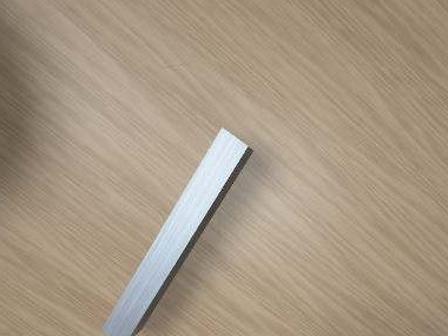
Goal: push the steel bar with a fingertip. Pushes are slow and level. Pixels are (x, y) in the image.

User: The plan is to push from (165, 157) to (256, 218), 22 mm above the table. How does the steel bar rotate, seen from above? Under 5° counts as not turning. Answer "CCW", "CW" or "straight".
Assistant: CW
